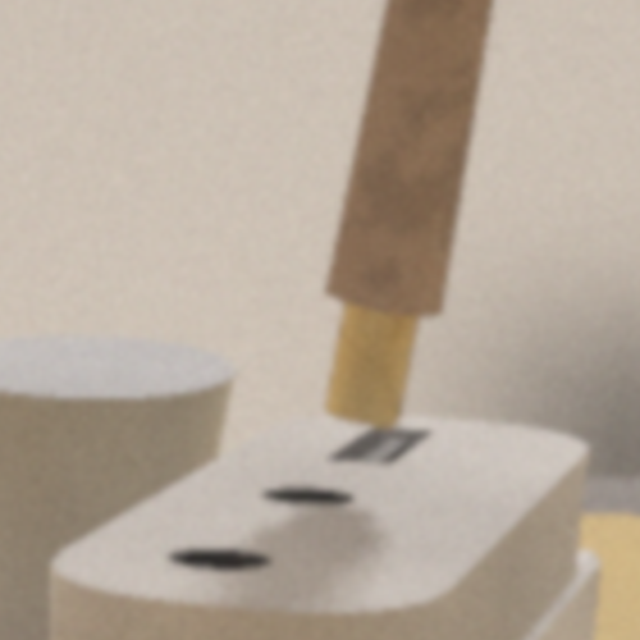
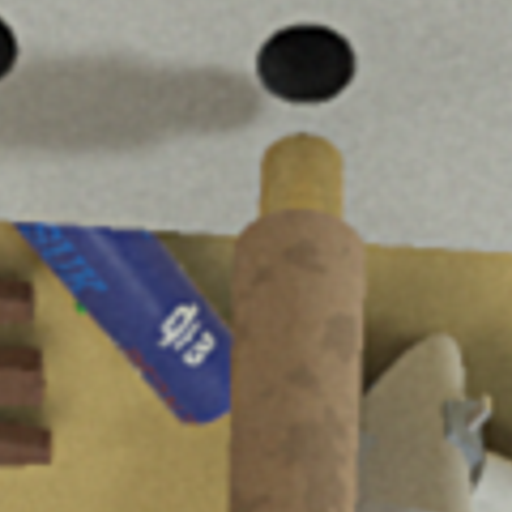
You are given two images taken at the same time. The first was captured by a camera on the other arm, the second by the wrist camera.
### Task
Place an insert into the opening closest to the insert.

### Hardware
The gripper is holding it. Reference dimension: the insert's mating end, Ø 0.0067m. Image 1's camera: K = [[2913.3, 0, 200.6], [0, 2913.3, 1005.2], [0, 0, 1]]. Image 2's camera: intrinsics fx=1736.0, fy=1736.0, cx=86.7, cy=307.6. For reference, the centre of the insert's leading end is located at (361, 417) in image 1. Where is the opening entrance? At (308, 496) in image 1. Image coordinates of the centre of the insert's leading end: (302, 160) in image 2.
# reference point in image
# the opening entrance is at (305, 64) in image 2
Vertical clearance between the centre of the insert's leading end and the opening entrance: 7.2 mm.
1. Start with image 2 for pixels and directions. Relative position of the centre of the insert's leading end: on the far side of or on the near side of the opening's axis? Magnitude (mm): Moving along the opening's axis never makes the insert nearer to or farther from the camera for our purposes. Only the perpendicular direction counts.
4.3 mm to the far side
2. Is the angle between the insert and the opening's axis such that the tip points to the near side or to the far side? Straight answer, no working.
Near side
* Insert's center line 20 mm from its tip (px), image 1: (406, 182)
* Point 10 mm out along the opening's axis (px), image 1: (314, 381)
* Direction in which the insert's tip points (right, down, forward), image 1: [-0.16, 0.91, 0.39]
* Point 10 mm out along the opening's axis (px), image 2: (304, 139)
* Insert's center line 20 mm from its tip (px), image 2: (296, 355)
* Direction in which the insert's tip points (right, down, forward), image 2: [0.10, -0.78, 0.62]
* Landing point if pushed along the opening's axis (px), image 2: (303, 107)
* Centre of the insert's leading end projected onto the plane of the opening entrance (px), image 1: (356, 500)
